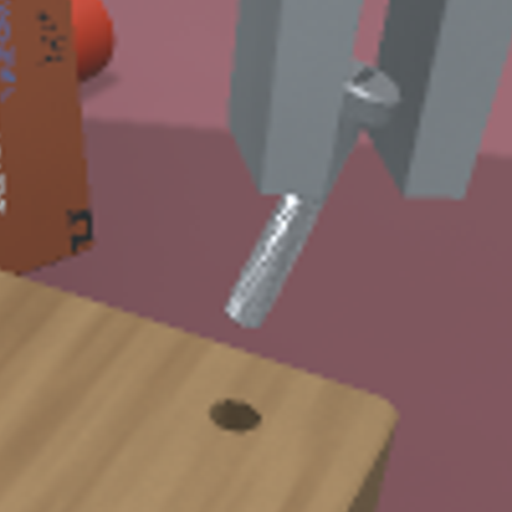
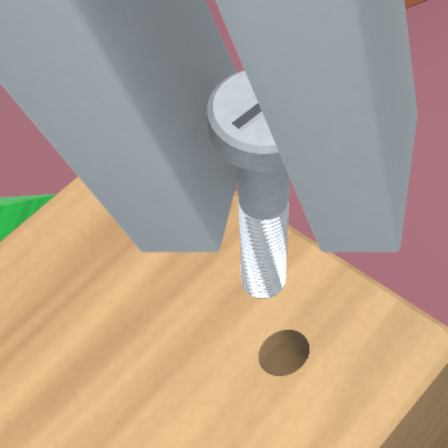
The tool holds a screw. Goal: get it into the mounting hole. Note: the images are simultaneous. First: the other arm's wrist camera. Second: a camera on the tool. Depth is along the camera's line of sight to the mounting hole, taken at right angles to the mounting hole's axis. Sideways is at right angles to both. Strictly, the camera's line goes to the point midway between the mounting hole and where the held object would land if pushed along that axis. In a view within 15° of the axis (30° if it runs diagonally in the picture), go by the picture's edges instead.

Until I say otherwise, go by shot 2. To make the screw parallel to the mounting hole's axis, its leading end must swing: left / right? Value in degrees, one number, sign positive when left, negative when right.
-12

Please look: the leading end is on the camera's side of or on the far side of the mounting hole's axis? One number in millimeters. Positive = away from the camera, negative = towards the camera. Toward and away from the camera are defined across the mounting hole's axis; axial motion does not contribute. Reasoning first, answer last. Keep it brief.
Shot 2: leading end at (263, 280), mounting hole at (284, 352)
Shot 1: leading end at (243, 316), mounting hole at (234, 416)
Let g be the gap along the axis, d the offset away from shot 2's camera, and s the offset to the right in shot 2
s ≈ 1.6 mm
In shot 2 it looks 6.7 mm out along the axis: 0.5 g + 0.87 d - 0.01 s = 6.7
In shot 1 it looks 9.3 mm out along the axis: 0.82 g + 0.34 d + 0.47 s = 9.3
Solving: g = 9.5 mm, d = 2.3 mm
Answer: +2.3

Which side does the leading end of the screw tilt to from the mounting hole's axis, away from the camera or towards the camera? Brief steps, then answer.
Leading end at (263, 280)
20 mm back along its center line: (263, 160)
If it were straight, that would be at (193, 152)
The difference has a component of 32.6 px towards the camera
At about 10.11 px/mm, that's 32.6 / 10.11 = 3.2 mm
Its tail end leans asin(3.2 / 20) = 9° that way, so its leading end points away from the camera
Answer: away

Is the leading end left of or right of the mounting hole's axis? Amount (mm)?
1.6 mm right
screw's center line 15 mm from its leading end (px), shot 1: (309, 185)
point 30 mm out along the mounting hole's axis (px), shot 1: (286, 142)
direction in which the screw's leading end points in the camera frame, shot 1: [-0.43, 0.83, 0.37]
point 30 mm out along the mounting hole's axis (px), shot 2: (182, 179)
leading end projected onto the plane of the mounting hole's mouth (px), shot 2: (289, 326)
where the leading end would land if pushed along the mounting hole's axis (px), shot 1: (227, 398)

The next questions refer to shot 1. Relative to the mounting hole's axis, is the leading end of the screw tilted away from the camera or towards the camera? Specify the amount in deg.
4° towards

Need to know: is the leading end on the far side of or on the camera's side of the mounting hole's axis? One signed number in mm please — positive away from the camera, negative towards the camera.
+2.7

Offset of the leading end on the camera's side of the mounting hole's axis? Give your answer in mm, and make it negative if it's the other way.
-2.7

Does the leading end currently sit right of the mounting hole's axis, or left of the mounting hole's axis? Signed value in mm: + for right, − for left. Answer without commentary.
-0.9
